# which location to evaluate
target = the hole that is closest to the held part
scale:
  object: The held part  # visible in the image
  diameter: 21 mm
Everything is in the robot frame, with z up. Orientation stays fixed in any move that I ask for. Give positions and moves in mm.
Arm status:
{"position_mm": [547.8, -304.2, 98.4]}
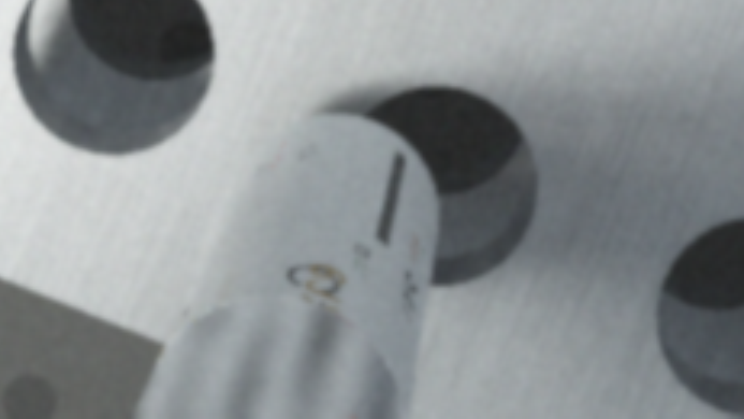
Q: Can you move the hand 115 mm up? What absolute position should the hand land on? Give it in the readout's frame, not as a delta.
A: [547.8, -304.2, 213.4]
